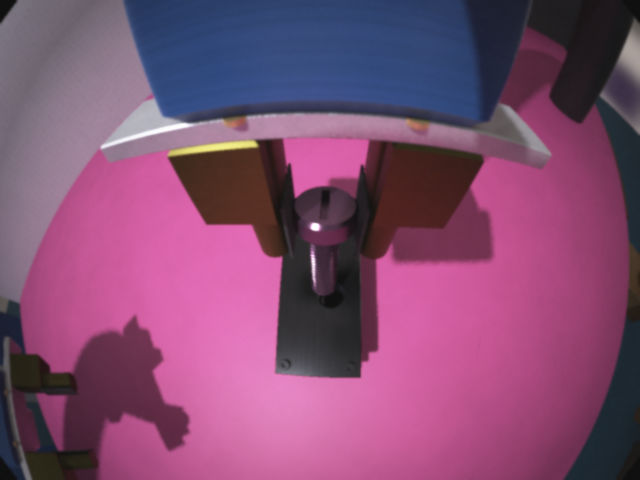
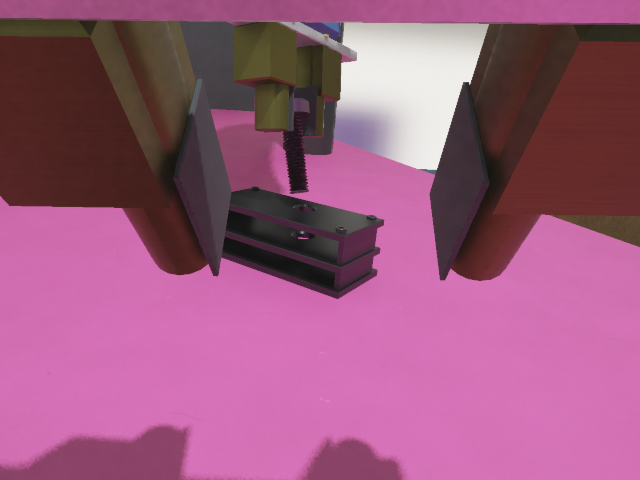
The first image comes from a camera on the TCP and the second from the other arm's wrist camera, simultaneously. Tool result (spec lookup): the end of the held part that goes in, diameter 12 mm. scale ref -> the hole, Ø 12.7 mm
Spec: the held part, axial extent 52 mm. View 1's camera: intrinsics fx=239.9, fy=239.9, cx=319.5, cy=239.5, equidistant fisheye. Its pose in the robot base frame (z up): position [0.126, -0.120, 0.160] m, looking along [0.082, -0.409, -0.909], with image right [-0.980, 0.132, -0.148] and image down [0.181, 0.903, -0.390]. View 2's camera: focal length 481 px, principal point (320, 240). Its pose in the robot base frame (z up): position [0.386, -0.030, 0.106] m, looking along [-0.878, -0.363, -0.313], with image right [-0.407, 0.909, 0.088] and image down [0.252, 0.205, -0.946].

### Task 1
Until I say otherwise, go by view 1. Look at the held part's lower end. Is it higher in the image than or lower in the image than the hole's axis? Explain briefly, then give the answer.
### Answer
Tip at (323, 285), hole at (330, 294)
Gap along the axis ≈ 8.9 mm
Pushed straight in, it lands at (326, 289)
Its miss has a component of 5.9 px toward the top of the picture
Scale that way ≈ 1.84 px/mm
Offset = 5.9 / 1.84 = 3.2 mm
Answer: higher
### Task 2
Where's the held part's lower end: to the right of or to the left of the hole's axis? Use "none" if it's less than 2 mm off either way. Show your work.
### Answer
Tip at (323, 285), hole at (330, 294)
Gap along the axis ≈ 8.9 mm
Pushed straight in, it lands at (326, 289)
Its miss has a component of 4.9 px to the left
Scale that way ≈ 1.87 px/mm
Offset = 4.9 / 1.87 = 2.6 mm
Answer: left
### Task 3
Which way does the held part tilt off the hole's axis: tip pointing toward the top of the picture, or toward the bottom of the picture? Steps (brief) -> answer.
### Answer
Tip at (323, 285)
50 mm back along its center line: (325, 208)
If it were straight, that would be at (301, 250)
The difference has a component of 44.9 px toward the top of the picture
At about 2.82 px/mm, that's 44.9 / 2.82 = 15.9 mm
Its top leans asin(15.9 / 50) = 19° that way, so its tip points toward the bottom of the picture
Answer: down
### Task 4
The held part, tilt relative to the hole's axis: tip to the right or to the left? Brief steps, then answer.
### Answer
Tip at (323, 285)
50 mm back along its center line: (325, 208)
If it were straight, that would be at (301, 250)
The difference has a component of 21.3 px to the right
At about 3.09 px/mm, that's 21.3 / 3.09 = 6.9 mm
Its top leans asin(6.9 / 50) = 8° that way, so its tip points to the left
Answer: left
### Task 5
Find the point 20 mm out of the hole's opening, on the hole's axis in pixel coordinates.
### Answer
(326, 287)
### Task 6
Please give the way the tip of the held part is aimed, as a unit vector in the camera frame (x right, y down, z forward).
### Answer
[0.00, 0.67, 0.75]
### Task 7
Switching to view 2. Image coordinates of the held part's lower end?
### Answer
(299, 192)
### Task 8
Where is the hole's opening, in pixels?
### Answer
(305, 207)
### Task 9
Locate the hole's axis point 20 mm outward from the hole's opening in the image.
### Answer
(308, 174)
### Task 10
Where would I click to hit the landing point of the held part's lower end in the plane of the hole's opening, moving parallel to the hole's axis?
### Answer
(298, 207)
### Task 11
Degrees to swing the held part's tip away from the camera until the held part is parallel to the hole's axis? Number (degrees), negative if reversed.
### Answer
17
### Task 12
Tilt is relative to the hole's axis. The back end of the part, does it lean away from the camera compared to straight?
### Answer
Yes
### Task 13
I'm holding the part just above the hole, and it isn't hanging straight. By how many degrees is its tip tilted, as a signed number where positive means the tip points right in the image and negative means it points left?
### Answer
11°
